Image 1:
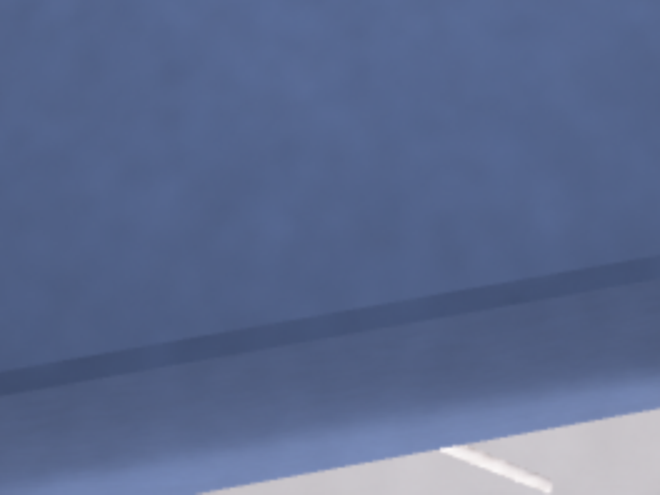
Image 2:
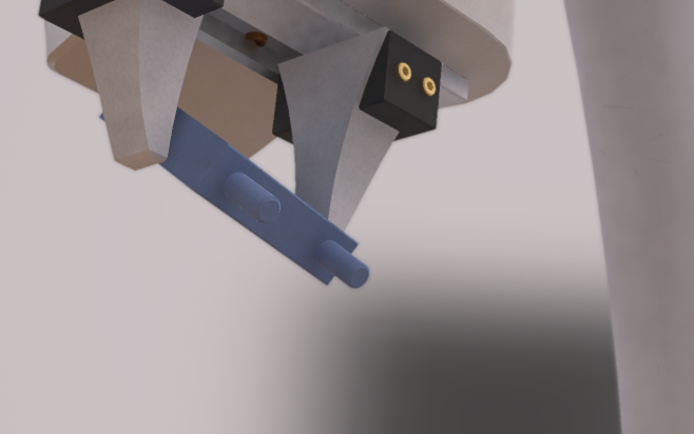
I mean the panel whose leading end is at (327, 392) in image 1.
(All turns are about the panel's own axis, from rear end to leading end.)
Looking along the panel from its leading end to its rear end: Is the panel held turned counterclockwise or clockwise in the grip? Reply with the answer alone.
Clockwise

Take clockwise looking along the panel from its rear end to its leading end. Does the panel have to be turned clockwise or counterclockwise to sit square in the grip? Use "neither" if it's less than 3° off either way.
Clockwise

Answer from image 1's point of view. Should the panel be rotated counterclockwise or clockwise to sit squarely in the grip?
Clockwise

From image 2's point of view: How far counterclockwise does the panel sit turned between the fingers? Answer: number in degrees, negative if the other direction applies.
-9.6
